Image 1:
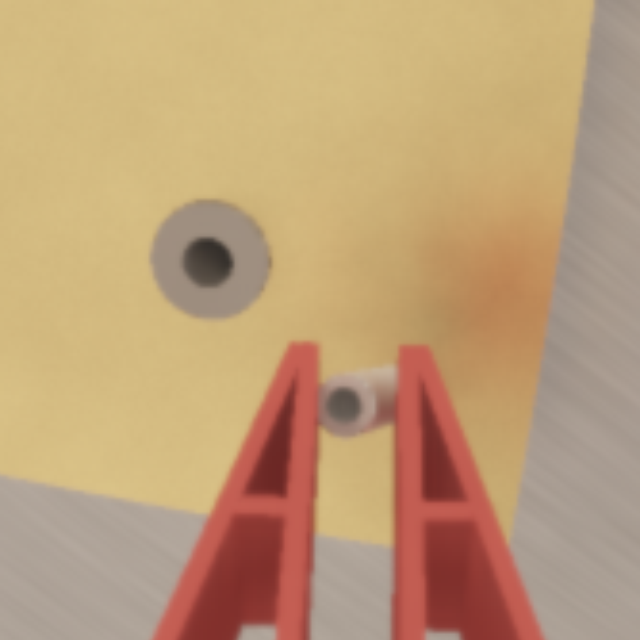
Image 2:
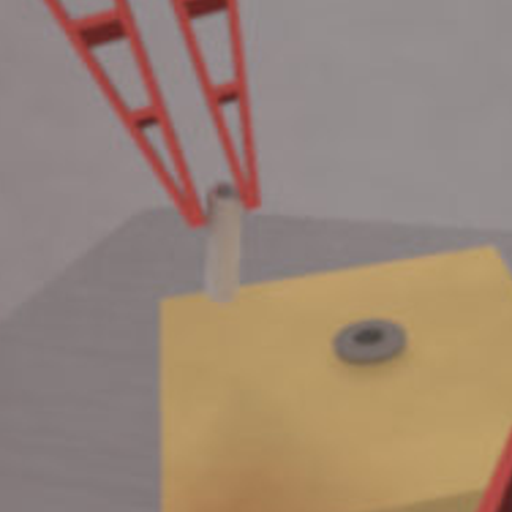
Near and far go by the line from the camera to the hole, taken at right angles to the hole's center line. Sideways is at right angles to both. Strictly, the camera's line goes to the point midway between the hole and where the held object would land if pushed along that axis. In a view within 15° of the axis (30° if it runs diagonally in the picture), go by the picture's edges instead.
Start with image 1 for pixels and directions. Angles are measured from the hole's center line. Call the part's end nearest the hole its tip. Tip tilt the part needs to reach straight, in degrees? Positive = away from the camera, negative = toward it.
-10°
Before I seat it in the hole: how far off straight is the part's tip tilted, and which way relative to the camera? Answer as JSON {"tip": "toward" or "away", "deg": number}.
{"tip": "away", "deg": 10}
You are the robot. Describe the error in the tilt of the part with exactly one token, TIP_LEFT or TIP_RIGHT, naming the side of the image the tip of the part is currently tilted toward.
TIP_RIGHT
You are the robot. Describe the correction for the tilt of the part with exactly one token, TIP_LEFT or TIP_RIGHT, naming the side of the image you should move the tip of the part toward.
TIP_LEFT
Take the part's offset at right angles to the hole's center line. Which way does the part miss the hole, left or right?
right
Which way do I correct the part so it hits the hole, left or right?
left
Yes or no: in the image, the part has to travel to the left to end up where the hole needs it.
Yes
